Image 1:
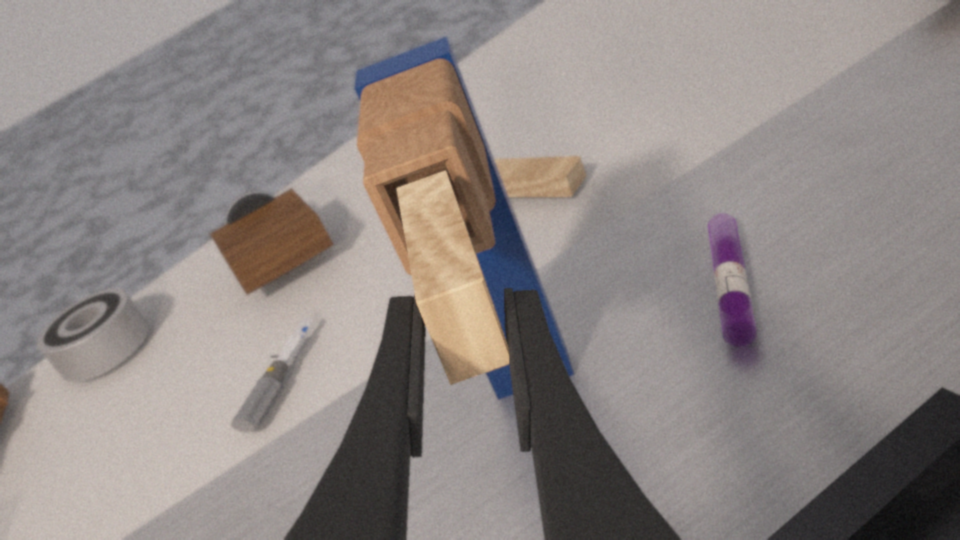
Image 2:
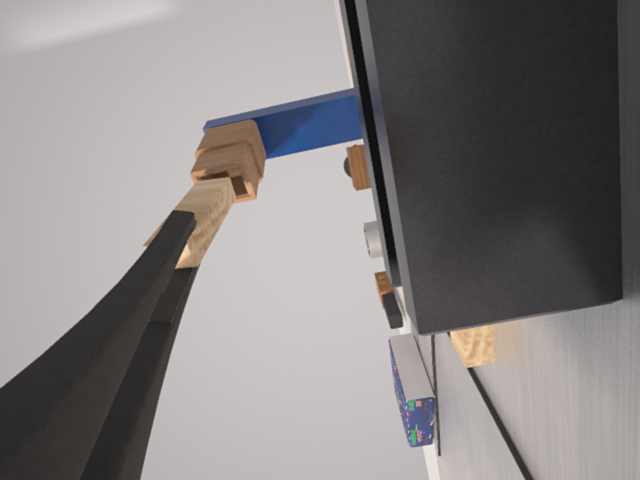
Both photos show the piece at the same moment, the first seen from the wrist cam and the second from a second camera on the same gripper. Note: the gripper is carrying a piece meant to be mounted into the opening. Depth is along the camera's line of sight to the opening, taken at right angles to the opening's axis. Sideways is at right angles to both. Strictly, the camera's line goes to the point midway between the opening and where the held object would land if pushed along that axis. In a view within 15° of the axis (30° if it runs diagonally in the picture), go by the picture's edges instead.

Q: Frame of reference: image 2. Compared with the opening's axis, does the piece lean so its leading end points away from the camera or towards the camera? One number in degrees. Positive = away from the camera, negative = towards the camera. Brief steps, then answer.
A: Leading end at (217, 189)
20 mm back along its center line: (202, 210)
If it were straight, that would be at (209, 213)
The difference has a component of 0.9 px towards the camera
At about 1.93 px/mm, that's 0.9 / 1.93 = 0.5 mm
Its tail end leans asin(0.5 / 20) = 1° that way, so its leading end points away from the camera
Answer: +1
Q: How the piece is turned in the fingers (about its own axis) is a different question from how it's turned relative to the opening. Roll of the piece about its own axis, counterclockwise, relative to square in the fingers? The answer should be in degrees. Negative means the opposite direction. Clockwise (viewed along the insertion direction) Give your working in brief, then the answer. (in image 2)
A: Across its leading end, its midline runs from (213, 178) to (220, 199)
Square in the fingers, that would run from (216, 178) to (217, 199)
So it's rolled about 16° counterclockwise
Answer: +16
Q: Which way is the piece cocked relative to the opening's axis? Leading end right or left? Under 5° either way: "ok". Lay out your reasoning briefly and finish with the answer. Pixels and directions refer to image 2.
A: Leading end at (217, 189)
20 mm back along its center line: (202, 210)
If it were straight, that would be at (209, 213)
The difference has a component of 7.2 px left
At about 2.53 px/mm, that's 7.2 / 2.53 = 2.8 mm
Its tail end leans asin(2.8 / 20) = 8° that way, so its leading end points right
Answer: right
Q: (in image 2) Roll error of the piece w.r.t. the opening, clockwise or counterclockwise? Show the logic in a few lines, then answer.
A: Across its leading end, its midline runs from (213, 178) to (220, 199)
Matched to the opening, that would run from (213, 179) to (221, 199)
So it's rolled about 2° clockwise
Answer: clockwise
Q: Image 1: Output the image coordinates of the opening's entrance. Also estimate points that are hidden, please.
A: (430, 214)
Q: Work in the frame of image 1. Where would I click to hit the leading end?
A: (433, 212)
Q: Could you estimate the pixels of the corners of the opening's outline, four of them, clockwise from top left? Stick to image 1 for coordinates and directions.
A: (383, 188), (445, 165), (476, 239), (417, 260)
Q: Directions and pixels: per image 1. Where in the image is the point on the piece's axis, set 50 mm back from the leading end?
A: (464, 326)
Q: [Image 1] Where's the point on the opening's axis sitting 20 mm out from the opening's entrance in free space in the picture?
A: (434, 263)
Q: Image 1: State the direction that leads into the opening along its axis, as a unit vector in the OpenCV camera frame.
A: [-0.08, -0.53, 0.84]
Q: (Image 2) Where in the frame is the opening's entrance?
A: (224, 186)
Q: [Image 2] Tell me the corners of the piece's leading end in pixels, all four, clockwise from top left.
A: (197, 181), (229, 176), (236, 197), (204, 201)
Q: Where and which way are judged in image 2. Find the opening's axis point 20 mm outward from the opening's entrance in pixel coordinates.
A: (217, 209)
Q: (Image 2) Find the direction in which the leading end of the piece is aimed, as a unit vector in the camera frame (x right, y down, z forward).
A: [0.05, -0.56, 0.83]
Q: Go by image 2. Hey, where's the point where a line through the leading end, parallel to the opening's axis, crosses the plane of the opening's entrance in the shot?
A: (218, 185)
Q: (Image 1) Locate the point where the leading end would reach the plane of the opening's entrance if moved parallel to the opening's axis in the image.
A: (433, 203)
